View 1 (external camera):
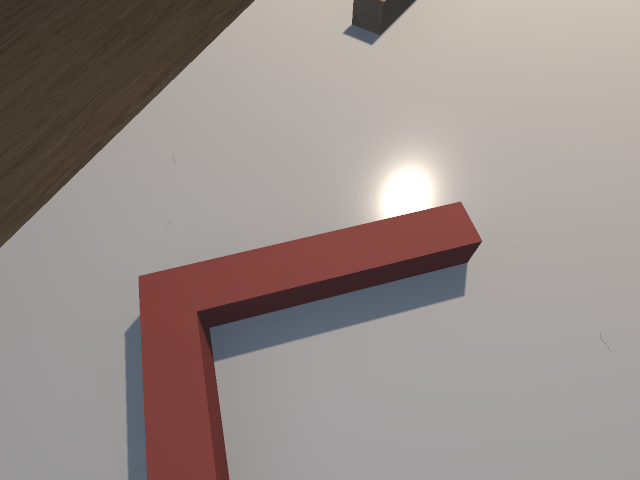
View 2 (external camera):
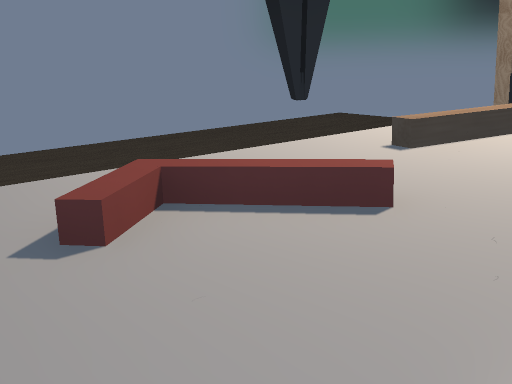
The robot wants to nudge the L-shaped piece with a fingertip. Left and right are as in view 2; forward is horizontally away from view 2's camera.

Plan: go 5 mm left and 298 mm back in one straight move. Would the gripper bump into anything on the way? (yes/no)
no
